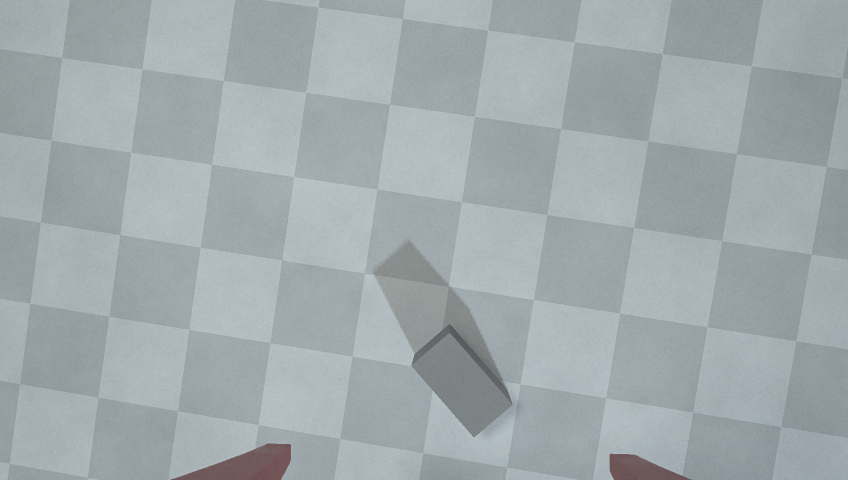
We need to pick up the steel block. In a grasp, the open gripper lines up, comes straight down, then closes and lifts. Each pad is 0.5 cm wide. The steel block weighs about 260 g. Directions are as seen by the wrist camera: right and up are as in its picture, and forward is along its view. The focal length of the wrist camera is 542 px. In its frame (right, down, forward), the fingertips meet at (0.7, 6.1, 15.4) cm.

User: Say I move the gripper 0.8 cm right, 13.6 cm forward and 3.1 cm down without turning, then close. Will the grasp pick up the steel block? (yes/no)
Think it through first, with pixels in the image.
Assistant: Open fingertips: (368, 411) and (537, 415)
Their height above the table: 1.6 cm
Way in: clear.
The fingers overlap it by 1.0 cm from their tips.
They meet a corner or a slope.
That's too steep for friction to hold.
Answer: no
